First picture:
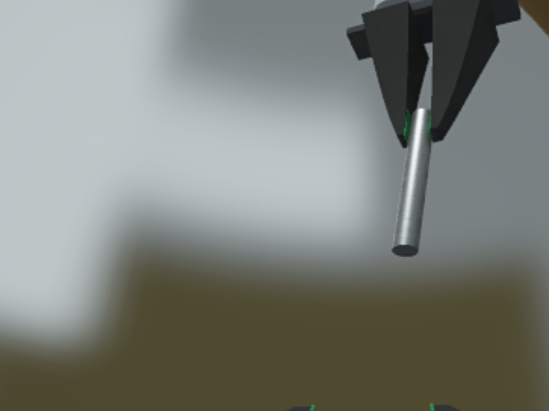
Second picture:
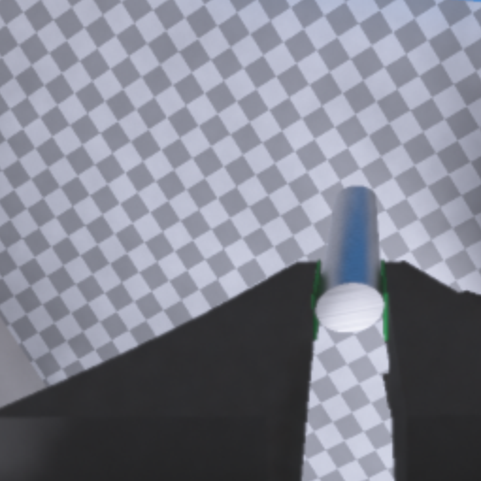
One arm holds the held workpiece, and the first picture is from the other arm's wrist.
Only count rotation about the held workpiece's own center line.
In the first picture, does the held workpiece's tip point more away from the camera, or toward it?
Toward

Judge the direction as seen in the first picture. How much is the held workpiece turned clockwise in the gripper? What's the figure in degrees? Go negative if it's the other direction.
10
